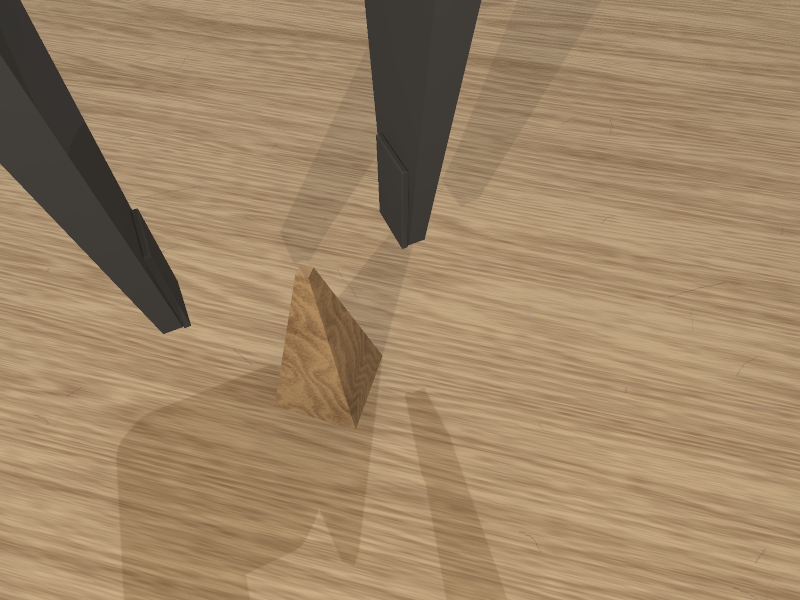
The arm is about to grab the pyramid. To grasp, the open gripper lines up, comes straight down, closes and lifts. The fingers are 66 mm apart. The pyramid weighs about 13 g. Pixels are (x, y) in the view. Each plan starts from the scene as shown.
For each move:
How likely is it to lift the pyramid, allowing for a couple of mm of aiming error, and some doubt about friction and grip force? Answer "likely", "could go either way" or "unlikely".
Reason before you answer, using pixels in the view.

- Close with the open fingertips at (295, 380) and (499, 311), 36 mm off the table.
Way in: clear.
The fingers overlap it by 16 mm from their tips.
They only catch its edge, so the first finger pushes it aside.
Answer: unlikely

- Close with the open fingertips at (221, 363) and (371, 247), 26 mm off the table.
Way in: clear.
The fingers overlap it by 16 mm from their tips.
They meet a corner or a slope.
That's too steep for friction to hold.
Answer: unlikely
